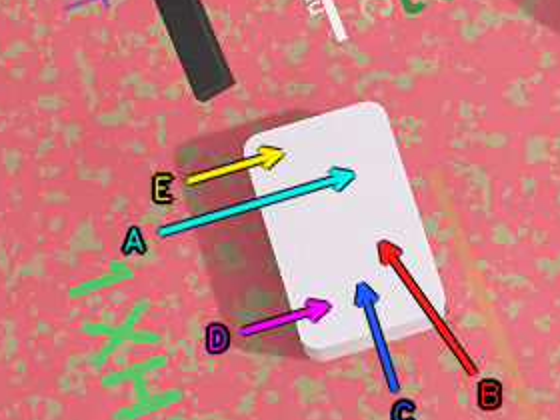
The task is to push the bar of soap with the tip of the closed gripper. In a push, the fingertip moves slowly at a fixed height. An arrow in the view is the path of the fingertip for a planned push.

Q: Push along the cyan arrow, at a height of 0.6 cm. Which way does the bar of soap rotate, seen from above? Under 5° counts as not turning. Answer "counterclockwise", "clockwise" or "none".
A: clockwise
